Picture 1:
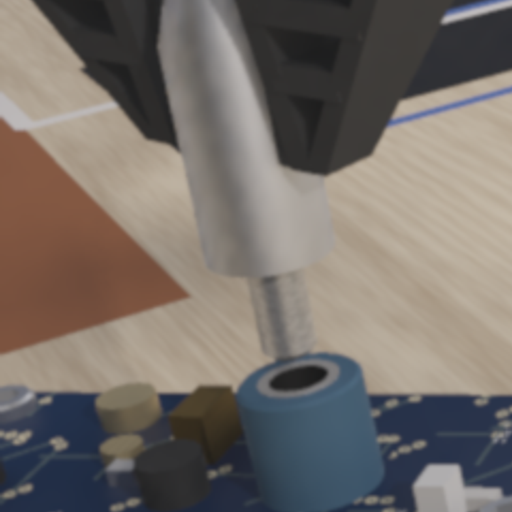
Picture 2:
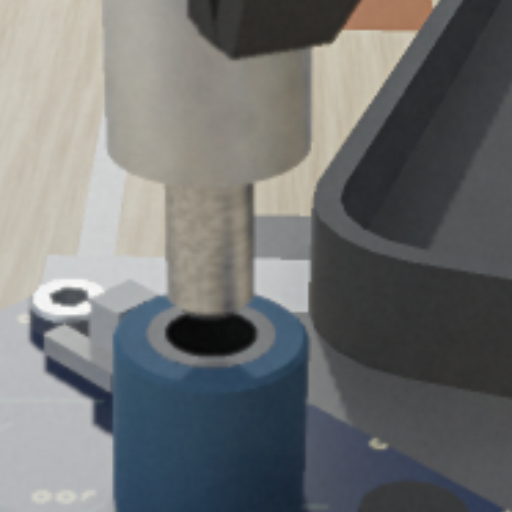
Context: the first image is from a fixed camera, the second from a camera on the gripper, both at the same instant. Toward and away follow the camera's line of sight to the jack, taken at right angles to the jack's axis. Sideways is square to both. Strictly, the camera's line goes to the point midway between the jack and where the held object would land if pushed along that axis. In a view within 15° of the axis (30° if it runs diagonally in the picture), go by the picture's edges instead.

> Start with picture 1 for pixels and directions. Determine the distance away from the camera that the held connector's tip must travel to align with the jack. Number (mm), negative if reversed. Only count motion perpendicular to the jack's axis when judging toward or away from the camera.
-0.8

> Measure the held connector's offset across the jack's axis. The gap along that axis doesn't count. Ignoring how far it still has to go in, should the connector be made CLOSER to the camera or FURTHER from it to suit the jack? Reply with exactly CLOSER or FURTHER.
CLOSER
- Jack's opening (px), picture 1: (298, 378)
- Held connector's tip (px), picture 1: (291, 352)
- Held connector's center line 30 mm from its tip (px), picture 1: (233, 65)
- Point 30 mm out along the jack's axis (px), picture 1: (232, 95)
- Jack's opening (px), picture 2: (211, 333)
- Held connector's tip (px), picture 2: (210, 303)
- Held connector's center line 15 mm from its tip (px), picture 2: (208, 82)
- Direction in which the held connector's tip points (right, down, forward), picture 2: [0.00, 0.94, 0.33]
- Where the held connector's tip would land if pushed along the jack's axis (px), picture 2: (210, 340)
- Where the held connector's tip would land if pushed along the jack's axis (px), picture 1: (296, 375)

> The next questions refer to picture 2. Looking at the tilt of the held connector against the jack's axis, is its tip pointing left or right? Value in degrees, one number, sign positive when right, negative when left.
1
